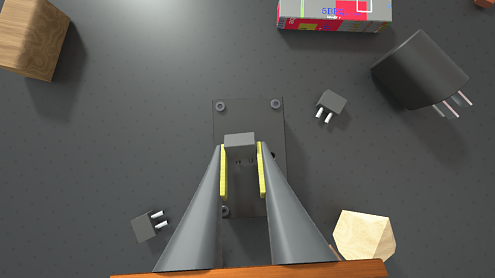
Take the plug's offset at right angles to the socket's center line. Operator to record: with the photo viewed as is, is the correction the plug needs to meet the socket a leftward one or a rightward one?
Rightward

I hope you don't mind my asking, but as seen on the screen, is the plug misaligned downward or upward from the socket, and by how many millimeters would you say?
Downward, 3 mm

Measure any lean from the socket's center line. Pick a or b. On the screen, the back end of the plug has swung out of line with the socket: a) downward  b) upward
b

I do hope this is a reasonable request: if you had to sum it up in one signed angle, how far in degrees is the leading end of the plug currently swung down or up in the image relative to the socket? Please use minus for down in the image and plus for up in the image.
-34°

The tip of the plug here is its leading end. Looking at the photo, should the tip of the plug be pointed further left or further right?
It should be pointed further left.
